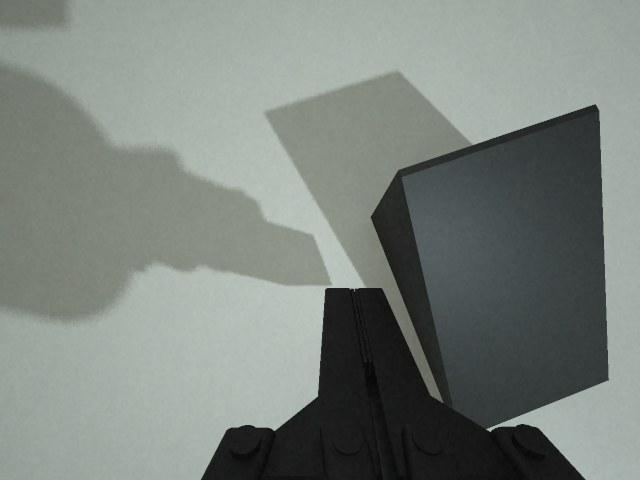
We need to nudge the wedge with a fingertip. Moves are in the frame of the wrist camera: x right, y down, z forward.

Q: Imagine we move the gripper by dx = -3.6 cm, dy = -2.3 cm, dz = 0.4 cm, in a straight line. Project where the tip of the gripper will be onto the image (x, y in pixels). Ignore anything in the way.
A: (236, 231)

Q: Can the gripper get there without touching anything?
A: Yes.
